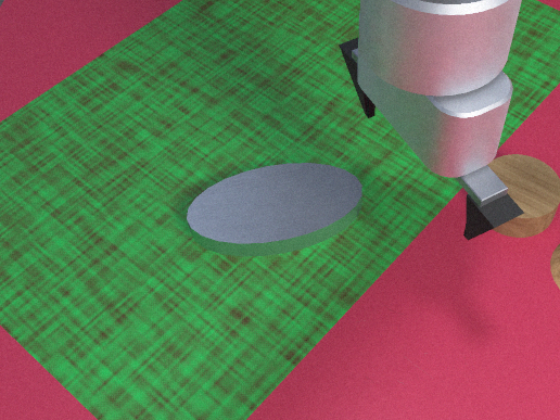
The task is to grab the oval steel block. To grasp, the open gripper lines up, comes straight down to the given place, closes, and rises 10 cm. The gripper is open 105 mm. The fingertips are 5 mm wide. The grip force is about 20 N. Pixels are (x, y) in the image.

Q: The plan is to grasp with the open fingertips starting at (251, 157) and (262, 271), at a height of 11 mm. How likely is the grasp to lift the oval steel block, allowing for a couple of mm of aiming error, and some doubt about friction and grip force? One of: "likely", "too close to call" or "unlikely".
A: too close to call
